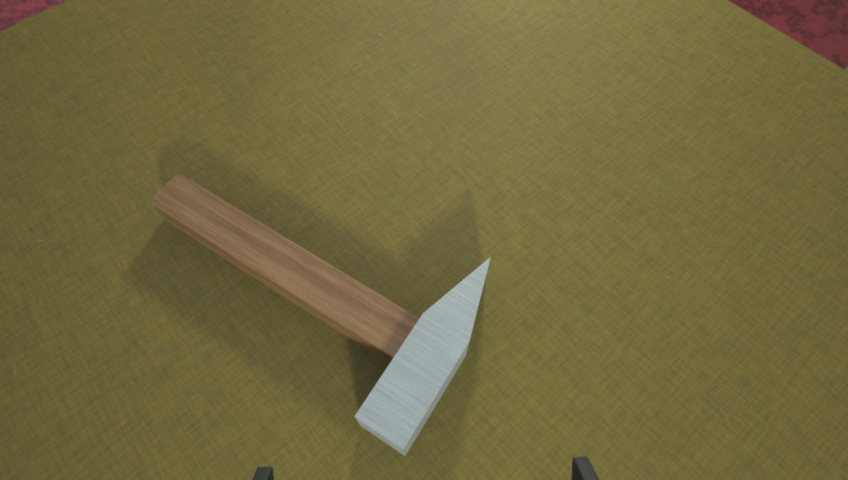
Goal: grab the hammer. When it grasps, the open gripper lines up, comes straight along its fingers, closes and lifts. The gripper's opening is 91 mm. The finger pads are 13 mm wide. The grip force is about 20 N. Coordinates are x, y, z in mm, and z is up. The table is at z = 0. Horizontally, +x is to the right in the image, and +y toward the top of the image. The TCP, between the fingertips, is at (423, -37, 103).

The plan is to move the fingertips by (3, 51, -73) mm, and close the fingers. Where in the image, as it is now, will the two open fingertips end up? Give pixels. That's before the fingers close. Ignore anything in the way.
(334, 373) and (526, 367)

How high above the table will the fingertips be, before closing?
30 mm

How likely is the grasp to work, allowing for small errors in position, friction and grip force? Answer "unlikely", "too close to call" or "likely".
unlikely

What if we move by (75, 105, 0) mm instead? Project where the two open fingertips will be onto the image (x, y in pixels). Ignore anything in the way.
(498, 193) and (725, 187)

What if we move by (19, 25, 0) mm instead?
(343, 401) and (619, 392)
